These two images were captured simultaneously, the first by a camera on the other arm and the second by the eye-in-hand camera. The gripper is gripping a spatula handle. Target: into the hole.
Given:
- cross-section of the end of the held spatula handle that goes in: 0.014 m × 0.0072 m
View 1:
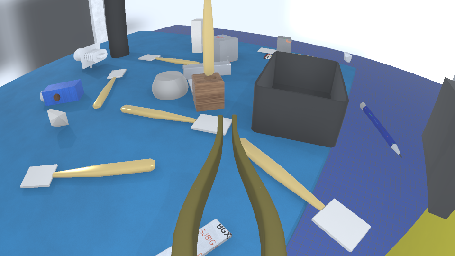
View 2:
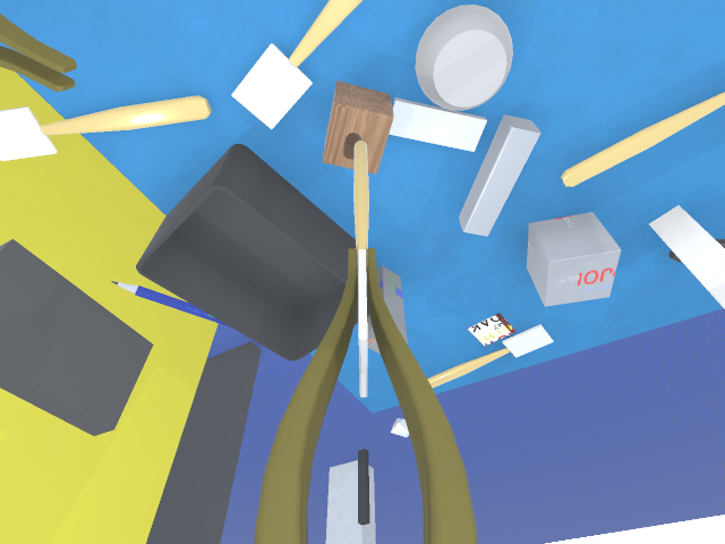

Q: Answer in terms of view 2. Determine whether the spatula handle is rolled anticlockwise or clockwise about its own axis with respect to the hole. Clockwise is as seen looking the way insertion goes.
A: Anticlockwise
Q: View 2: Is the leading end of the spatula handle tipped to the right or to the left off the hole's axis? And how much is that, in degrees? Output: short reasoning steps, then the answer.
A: Leading end at [360, 149]
50 mm back along its center line: [361, 196]
If it were straight, that would be at [361, 196]
The difference has a component of 0.0 px to the left
At about 2.1 px/mm, that's 0.0 / 2.1 = 0.0 mm
Its back end leans asin(0.0 / 50) = 0° that way
=> 0°
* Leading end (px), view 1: [209, 74]
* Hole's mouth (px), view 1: [210, 77]
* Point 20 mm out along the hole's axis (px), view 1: [209, 62]
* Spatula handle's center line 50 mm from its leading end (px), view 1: [208, 35]
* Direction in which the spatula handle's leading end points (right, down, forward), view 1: [-0.01, 0.82, 0.57]
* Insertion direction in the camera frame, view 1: [-0.01, 0.82, 0.57]
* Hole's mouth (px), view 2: [352, 146]
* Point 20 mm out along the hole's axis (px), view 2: [351, 162]
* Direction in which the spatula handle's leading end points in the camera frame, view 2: [-0.01, -0.66, 0.75]
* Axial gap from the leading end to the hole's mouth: 2.2 mm
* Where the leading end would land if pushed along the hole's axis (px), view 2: [360, 147]
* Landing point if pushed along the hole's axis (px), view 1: [209, 76]
